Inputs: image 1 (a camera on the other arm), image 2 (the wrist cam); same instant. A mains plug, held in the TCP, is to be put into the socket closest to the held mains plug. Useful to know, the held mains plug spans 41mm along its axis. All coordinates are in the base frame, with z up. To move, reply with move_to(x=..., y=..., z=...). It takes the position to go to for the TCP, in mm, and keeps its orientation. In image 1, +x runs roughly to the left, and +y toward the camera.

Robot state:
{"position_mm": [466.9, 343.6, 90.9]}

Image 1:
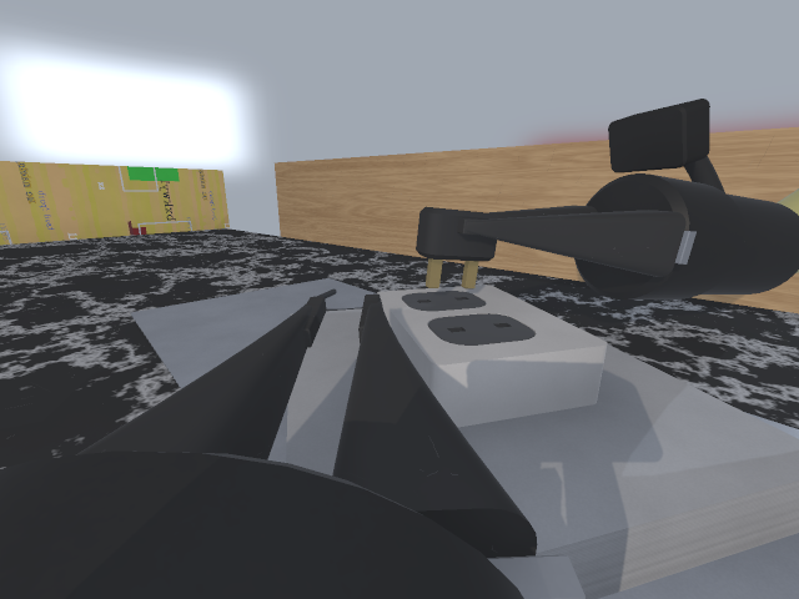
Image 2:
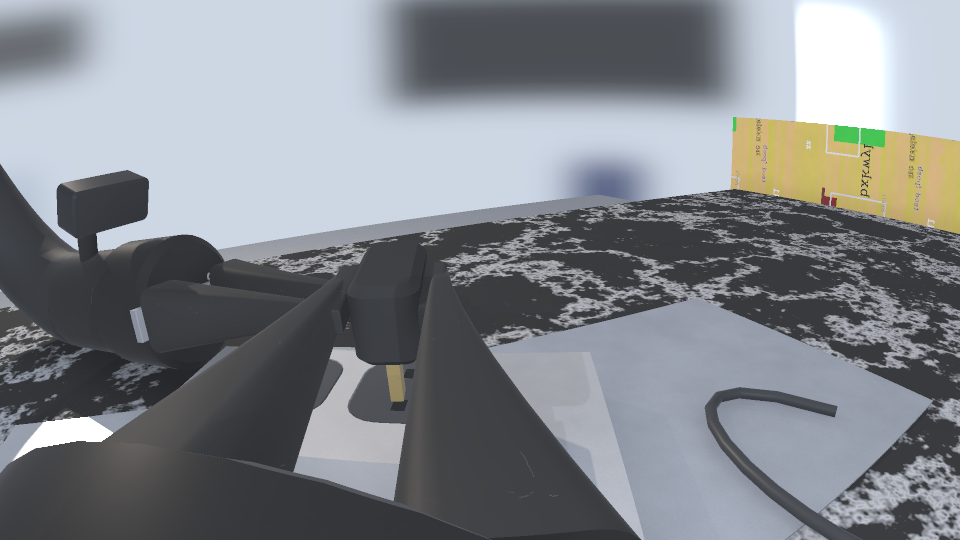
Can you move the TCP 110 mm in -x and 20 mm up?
move_to(x=356.9, y=343.6, z=110.9)
